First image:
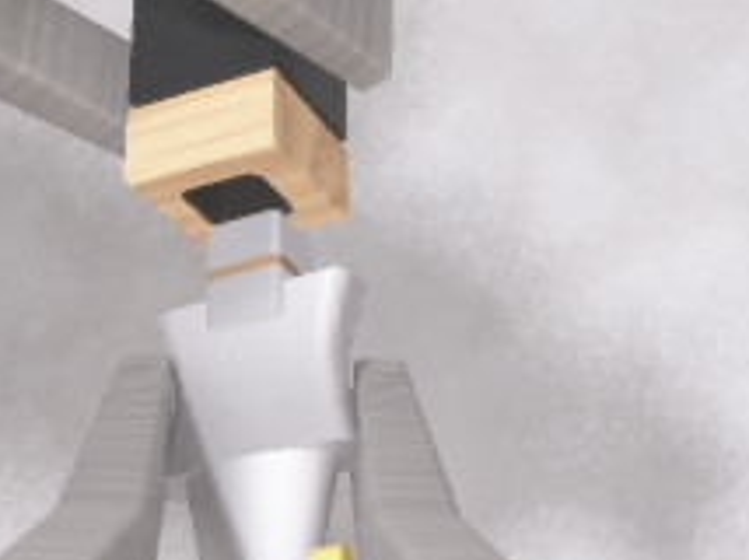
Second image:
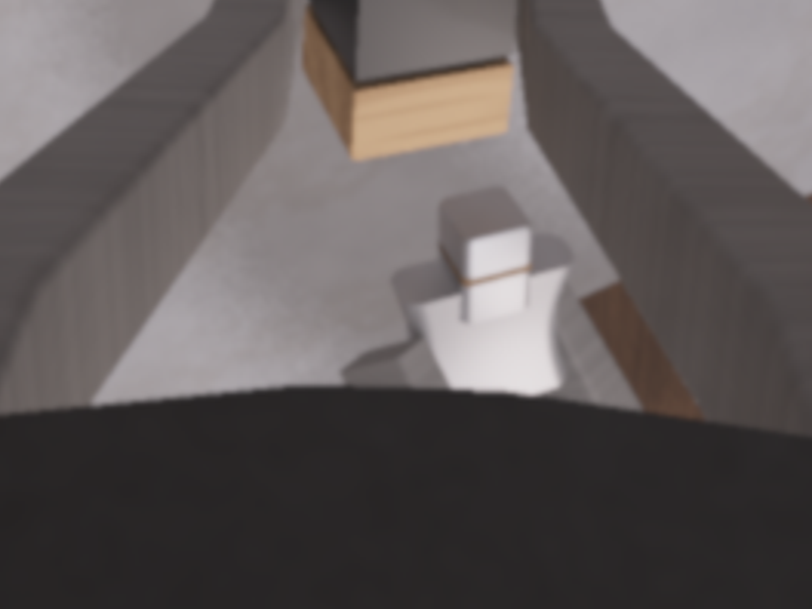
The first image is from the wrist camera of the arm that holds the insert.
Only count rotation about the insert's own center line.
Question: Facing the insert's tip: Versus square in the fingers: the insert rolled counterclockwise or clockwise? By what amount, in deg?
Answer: 28 degrees clockwise
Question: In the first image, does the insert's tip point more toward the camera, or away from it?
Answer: Away
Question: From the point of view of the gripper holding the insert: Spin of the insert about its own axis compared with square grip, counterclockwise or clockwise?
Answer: Counterclockwise
